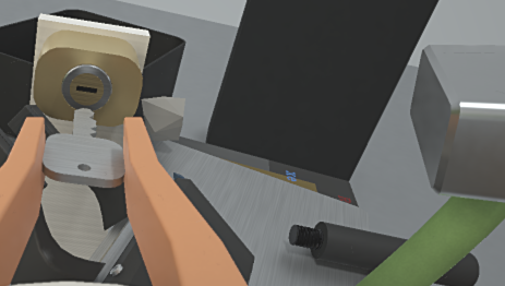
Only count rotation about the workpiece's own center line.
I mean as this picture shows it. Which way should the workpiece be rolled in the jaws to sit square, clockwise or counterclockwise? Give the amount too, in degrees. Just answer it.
8.8° counterclockwise

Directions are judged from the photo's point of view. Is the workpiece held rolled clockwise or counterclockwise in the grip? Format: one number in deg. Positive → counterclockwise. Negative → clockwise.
-8.8
